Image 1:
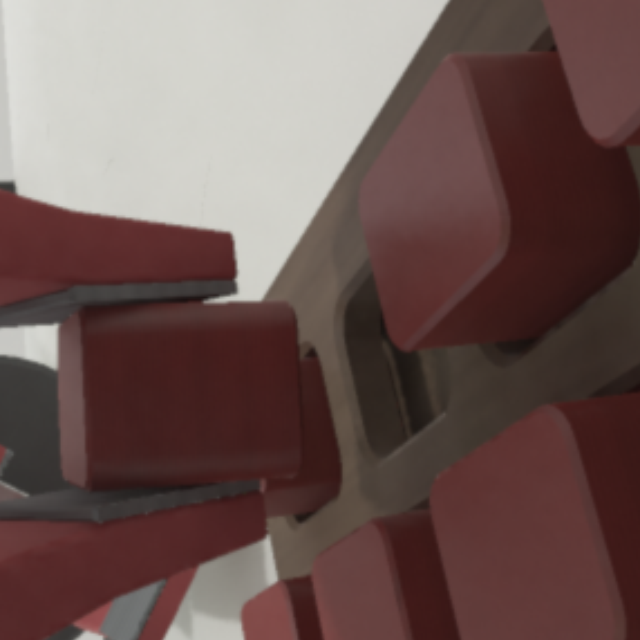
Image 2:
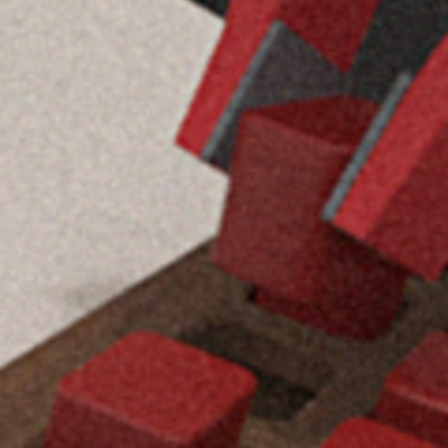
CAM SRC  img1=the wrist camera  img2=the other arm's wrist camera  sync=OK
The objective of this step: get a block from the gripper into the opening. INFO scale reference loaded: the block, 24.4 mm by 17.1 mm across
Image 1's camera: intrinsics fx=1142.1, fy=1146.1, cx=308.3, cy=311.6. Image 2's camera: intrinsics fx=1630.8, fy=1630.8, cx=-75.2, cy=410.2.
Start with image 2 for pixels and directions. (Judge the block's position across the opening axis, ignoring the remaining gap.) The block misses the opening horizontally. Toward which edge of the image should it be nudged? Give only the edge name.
left

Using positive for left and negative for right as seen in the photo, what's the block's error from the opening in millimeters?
-4.0 mm

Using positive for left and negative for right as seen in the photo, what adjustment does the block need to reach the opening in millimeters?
+4.0 mm

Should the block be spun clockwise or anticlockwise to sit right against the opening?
anticlockwise

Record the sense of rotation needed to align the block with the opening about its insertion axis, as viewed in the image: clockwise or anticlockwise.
anticlockwise

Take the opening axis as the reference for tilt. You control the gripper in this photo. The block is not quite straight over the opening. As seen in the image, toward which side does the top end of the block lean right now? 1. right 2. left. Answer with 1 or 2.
2

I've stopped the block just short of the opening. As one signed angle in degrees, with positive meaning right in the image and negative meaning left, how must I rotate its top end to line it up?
4°

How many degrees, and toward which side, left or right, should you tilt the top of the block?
4 degrees, right
